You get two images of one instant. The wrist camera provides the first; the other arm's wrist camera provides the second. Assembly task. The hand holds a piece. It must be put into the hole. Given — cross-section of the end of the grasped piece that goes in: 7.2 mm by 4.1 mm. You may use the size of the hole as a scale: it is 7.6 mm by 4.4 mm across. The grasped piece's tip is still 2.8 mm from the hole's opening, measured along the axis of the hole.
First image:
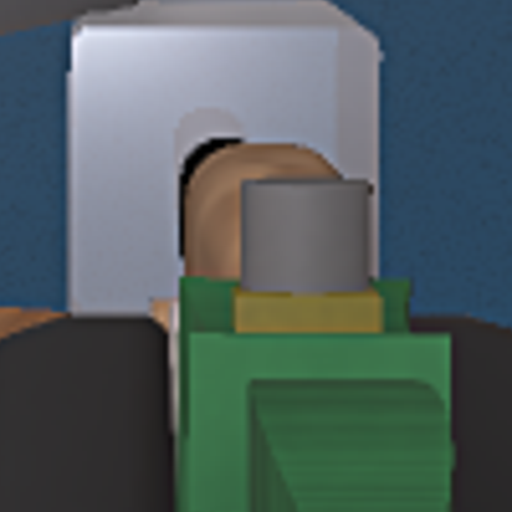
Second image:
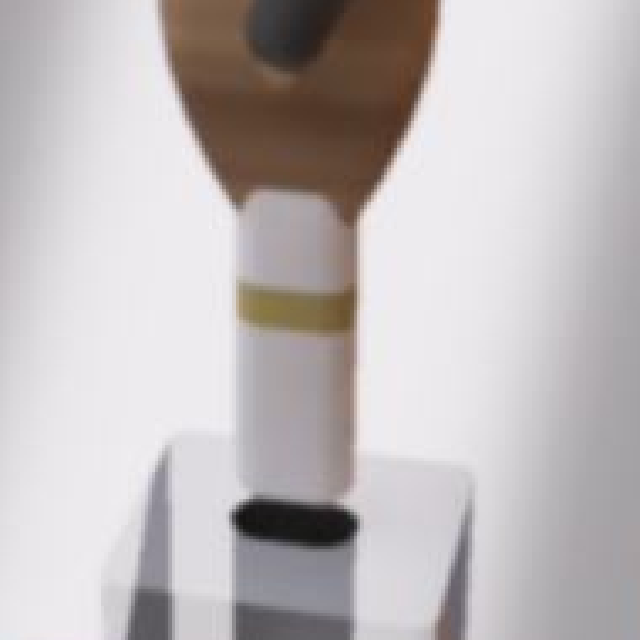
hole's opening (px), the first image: [224, 212]
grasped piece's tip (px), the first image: [227, 220]
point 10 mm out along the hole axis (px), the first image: [234, 241]
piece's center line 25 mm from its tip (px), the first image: [257, 307]
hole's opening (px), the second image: [294, 521]
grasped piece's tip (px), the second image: [295, 481]
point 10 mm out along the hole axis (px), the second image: [296, 377]
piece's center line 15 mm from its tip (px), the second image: [297, 258]
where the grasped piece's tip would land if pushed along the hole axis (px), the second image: [294, 521]
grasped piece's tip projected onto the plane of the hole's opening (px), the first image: [224, 212]
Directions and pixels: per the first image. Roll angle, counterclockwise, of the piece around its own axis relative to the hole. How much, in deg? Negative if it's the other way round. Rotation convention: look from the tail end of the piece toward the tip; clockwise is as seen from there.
0
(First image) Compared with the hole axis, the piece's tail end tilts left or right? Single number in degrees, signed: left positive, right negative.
0
